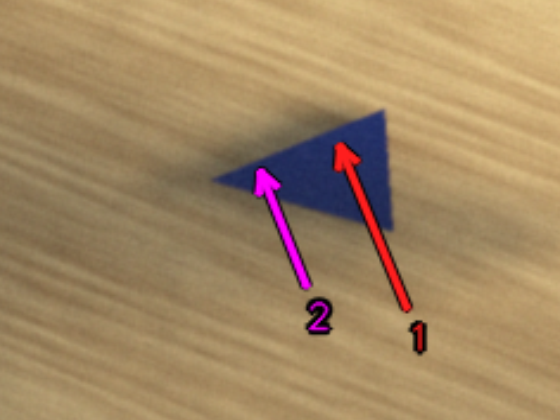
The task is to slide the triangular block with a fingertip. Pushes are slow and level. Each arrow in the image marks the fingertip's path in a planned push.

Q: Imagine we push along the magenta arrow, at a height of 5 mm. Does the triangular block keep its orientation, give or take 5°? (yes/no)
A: no
